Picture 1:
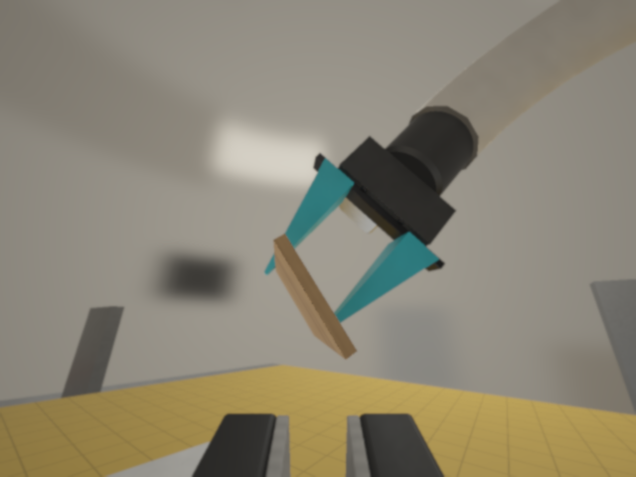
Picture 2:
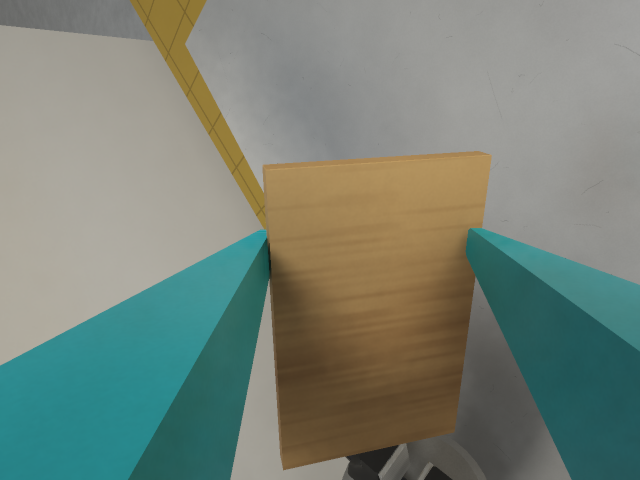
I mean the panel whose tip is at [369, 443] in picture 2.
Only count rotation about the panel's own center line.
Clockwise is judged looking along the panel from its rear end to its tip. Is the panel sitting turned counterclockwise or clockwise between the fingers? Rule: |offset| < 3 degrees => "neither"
Counterclockwise

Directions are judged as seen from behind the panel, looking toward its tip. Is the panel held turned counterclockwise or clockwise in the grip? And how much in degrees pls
15 degrees counterclockwise

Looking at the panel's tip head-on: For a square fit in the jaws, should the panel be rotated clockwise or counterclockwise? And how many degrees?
15 degrees counterclockwise

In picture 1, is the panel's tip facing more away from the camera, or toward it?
Toward

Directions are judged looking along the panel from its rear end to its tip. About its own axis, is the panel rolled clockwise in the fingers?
No
